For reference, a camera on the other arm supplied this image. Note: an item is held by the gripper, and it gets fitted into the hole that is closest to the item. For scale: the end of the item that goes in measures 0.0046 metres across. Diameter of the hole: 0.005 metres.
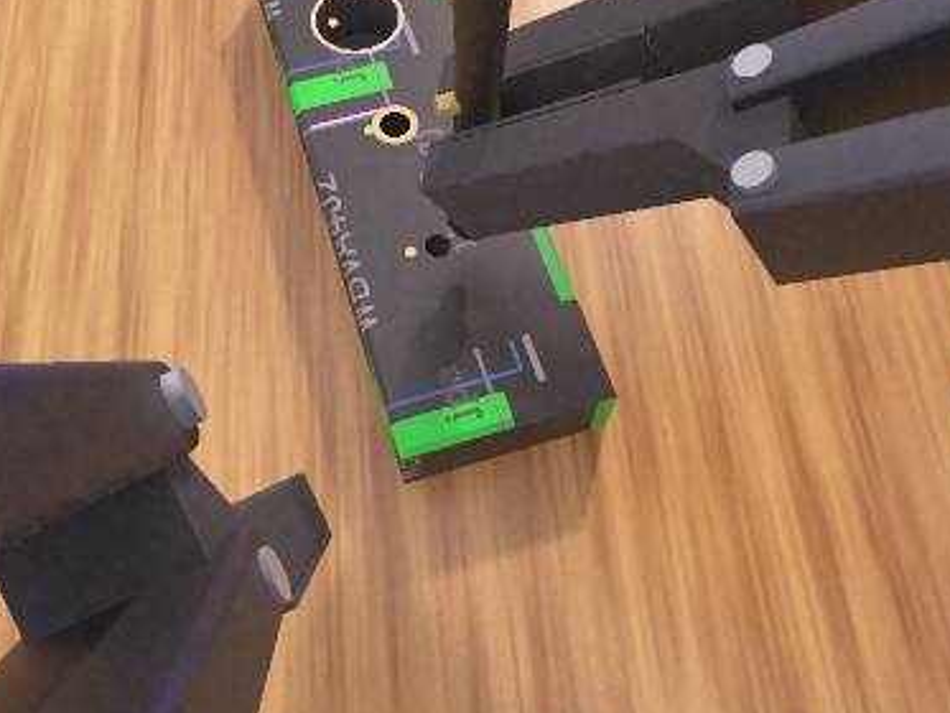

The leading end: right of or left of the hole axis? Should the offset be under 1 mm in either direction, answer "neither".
right
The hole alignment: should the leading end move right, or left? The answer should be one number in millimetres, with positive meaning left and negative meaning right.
6.2
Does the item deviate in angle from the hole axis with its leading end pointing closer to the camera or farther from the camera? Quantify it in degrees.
farther, 2°
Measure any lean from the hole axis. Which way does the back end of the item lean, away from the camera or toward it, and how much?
Toward the camera, 2 degrees.
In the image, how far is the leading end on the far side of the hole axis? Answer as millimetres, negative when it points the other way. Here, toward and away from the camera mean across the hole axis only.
-1.1
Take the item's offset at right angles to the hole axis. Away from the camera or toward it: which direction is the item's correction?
Away from the camera.
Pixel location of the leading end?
(472, 233)
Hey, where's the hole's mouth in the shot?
(438, 245)
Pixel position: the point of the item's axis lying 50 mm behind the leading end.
(480, 42)
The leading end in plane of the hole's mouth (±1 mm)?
no
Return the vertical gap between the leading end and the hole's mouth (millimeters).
6.3 mm
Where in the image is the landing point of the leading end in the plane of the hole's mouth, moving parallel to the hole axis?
(471, 251)
